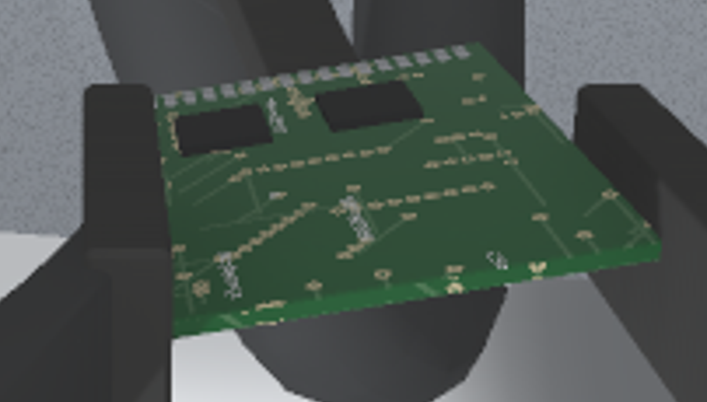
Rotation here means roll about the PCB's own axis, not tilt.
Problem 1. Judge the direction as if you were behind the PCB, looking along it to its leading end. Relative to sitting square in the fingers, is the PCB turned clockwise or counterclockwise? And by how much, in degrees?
9 degrees counterclockwise
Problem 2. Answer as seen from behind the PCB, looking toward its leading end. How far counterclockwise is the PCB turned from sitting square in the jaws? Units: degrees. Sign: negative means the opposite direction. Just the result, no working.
9
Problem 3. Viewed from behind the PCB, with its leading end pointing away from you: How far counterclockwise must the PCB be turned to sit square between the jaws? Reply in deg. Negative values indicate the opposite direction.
-9
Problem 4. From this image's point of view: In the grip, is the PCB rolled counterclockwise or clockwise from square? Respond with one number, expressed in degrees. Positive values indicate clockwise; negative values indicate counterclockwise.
-9
